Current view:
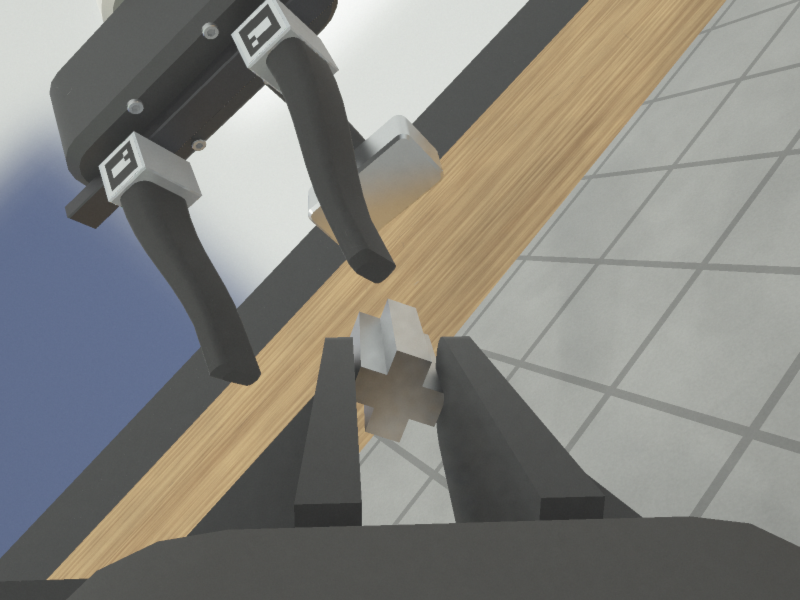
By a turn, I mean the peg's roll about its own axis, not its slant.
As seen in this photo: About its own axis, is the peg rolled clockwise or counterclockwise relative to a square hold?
clockwise

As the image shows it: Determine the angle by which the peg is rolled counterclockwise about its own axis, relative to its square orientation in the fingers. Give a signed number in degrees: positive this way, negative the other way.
-20

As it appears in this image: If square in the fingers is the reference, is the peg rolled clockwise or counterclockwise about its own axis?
clockwise

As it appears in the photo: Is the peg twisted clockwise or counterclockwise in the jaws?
clockwise
